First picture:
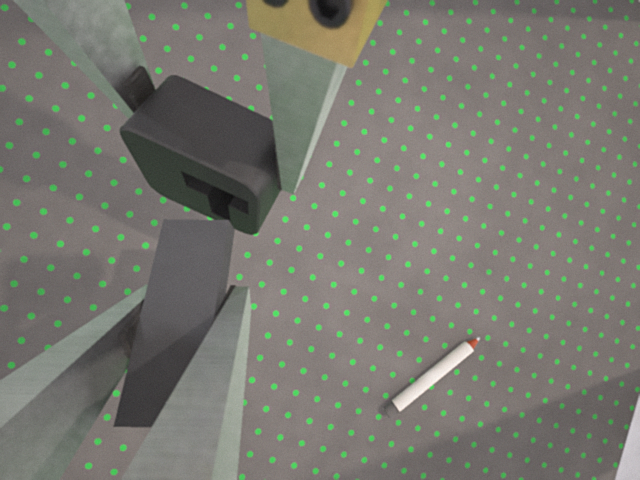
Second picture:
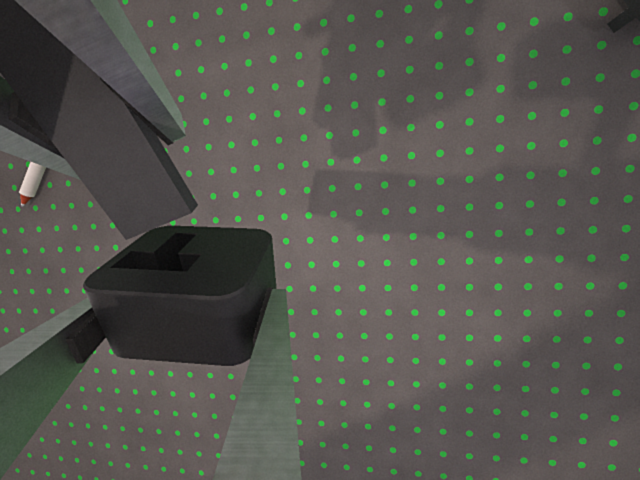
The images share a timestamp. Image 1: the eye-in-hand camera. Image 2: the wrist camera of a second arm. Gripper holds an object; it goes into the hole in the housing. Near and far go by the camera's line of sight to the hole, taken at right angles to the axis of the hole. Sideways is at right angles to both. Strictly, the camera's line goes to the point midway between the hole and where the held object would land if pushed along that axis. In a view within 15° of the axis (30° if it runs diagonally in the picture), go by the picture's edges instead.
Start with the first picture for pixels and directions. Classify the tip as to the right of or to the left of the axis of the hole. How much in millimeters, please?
right, 2.2 mm
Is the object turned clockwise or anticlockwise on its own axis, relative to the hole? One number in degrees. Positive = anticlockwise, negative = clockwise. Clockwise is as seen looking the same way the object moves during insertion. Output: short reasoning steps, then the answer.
Across its tip, its midline runs from (177, 232) to (236, 233)
Matched to the hole, that would run from (175, 229) to (237, 235)
So it's rolled about 12° anticlockwise
Answer: 12
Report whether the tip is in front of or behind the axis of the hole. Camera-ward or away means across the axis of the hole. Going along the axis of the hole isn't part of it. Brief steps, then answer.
The first picture: tip at (207, 232), hole at (218, 203)
The second picture: tip at (170, 214), hole at (169, 249)
Let g be the gap along the axis, d the offset away from the first picture's camera, and s the offset to the right in the first picture
s ≈ 2.2 mm
In the first picture it looks 11.1 mm out along the axis: 0.93 g + 0.37 d = 11.1
In the second picture it looks 3.1 mm across the axis (right is positive): 0.8 d - 0.6 s = 3.1
Solving: g = 9.7 mm, d = 5.5 mm
Answer: behind
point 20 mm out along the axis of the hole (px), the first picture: (187, 251)
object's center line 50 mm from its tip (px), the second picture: (61, 45)
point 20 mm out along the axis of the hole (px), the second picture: (153, 190)
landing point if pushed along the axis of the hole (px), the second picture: (177, 240)
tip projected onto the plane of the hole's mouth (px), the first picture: (220, 211)
